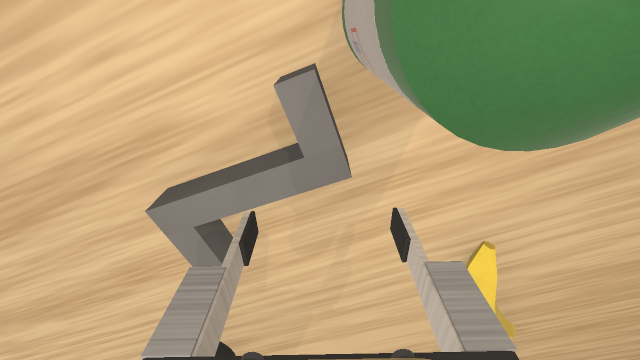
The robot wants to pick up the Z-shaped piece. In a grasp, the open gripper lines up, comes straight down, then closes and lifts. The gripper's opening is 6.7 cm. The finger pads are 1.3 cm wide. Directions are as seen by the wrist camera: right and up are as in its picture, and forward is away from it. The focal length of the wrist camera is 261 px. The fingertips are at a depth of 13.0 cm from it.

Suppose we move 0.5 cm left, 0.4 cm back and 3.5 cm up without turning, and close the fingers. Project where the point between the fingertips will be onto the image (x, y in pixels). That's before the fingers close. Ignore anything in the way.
(314, 149)

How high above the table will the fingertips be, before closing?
3.4 cm

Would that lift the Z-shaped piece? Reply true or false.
false

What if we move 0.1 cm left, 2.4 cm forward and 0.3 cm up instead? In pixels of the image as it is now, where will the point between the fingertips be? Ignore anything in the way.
(322, 207)

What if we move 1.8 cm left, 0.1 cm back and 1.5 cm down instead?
(287, 251)

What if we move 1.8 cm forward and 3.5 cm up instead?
(323, 153)
